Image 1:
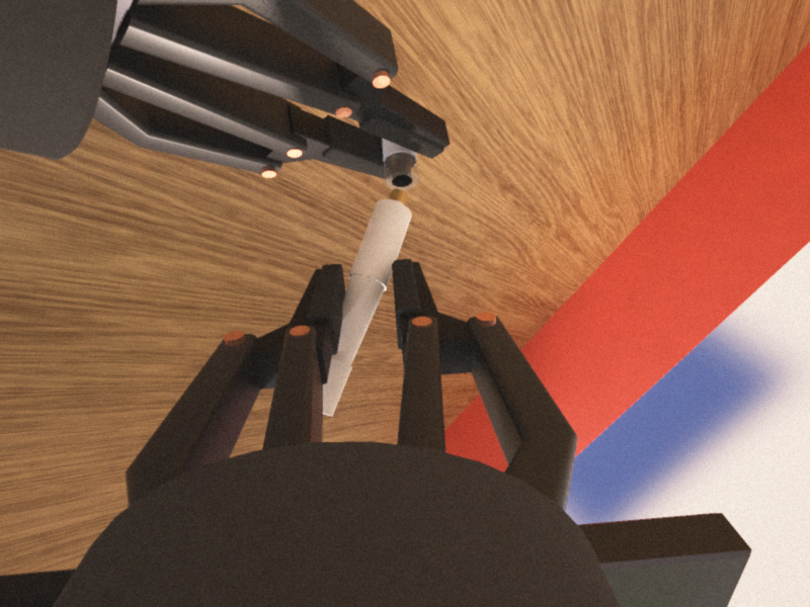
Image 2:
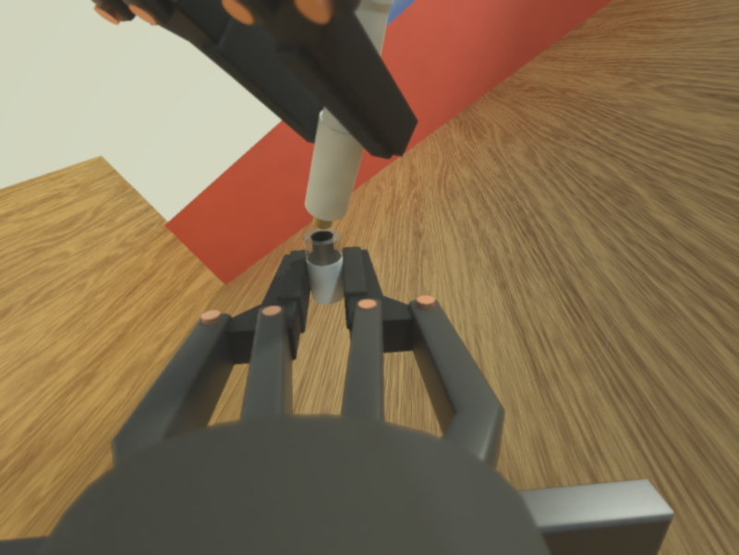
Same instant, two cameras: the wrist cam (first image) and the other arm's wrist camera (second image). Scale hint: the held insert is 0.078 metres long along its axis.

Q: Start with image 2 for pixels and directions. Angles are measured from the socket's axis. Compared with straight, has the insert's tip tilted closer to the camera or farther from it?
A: Farther from the camera.
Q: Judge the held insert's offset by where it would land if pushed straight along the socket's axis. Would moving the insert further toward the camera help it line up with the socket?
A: No
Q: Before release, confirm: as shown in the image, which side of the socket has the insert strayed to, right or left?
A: Right
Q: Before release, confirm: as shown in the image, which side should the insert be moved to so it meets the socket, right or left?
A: Left
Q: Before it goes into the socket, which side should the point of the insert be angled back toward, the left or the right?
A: It should be angled back toward the right.
